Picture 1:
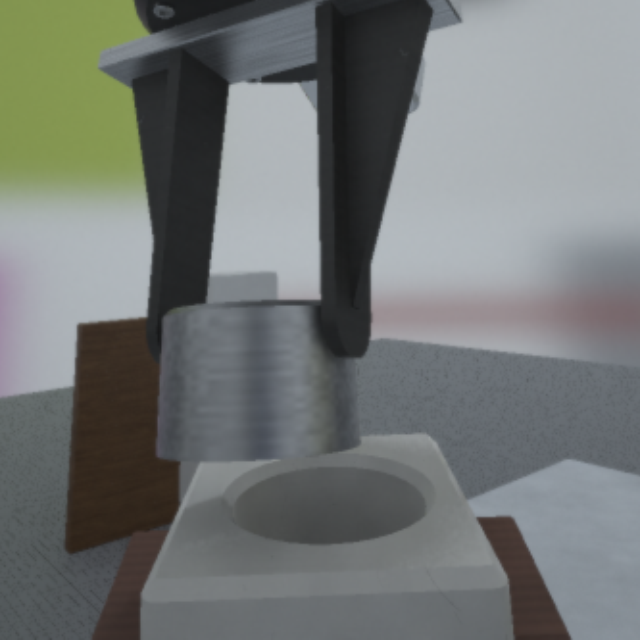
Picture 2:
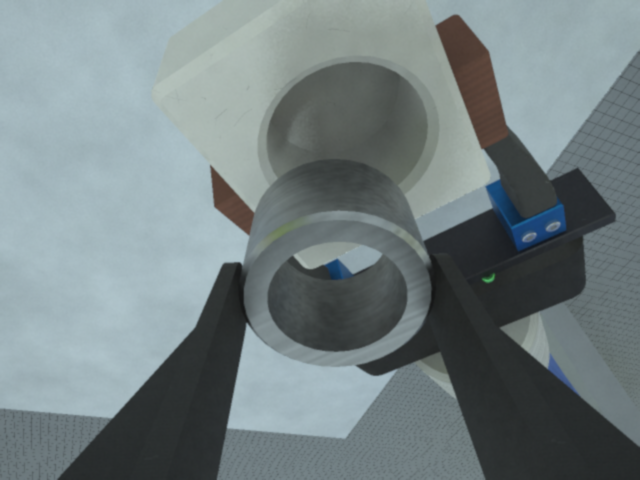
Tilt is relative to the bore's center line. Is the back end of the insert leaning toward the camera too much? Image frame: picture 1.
No
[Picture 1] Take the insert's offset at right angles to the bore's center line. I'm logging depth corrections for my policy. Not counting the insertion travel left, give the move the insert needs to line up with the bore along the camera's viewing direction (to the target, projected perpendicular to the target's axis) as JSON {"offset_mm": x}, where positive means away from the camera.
{"offset_mm": 10.2}
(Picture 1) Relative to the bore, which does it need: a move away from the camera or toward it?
away
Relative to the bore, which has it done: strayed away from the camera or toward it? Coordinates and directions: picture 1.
toward
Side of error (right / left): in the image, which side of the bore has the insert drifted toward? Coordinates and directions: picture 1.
Left
